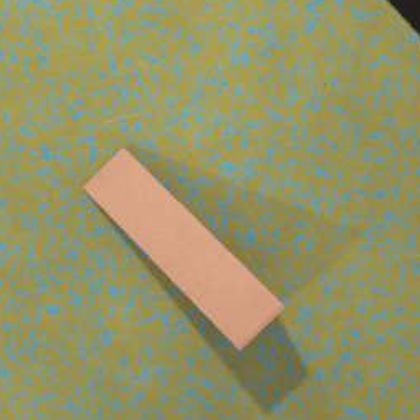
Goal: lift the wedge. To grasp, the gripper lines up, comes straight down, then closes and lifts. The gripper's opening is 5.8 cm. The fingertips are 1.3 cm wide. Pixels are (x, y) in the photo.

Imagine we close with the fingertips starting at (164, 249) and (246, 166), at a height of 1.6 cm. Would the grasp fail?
Yes.
